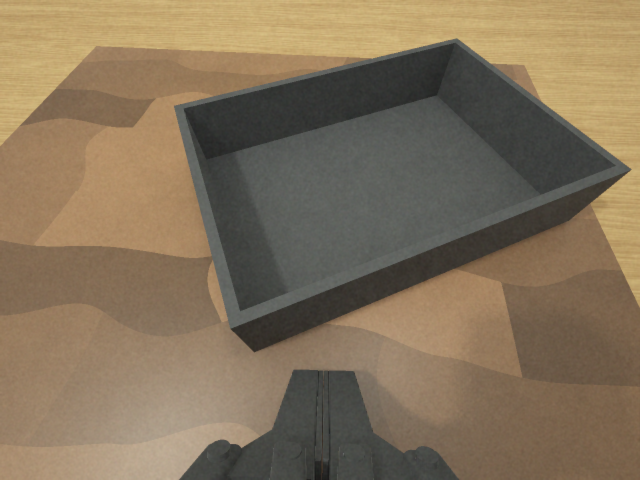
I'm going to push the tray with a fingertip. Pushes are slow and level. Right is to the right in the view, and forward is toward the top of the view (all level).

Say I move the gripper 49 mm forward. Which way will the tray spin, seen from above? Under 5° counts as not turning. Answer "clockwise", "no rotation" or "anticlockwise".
clockwise

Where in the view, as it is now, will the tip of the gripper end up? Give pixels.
[323, 260]

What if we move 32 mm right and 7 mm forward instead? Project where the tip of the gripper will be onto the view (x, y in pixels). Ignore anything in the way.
[412, 365]

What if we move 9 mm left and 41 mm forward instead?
[300, 277]

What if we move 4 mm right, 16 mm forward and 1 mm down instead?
[334, 338]

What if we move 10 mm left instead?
[295, 385]

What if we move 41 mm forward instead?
[322, 277]
